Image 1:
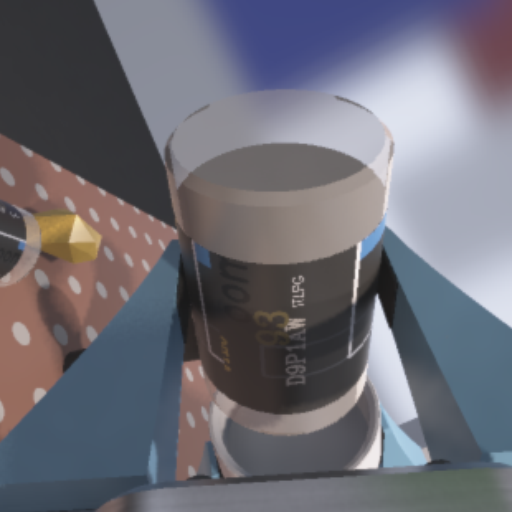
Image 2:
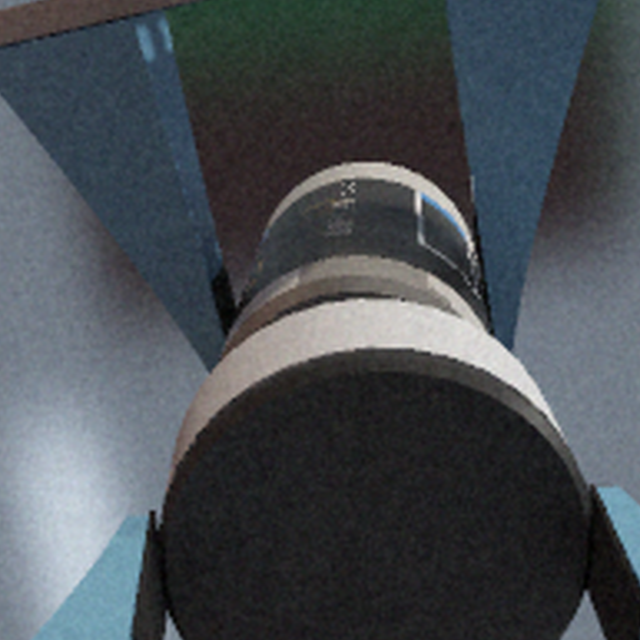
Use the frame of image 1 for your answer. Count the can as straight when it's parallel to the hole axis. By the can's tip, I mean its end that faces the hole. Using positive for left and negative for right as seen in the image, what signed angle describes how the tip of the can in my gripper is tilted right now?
5°
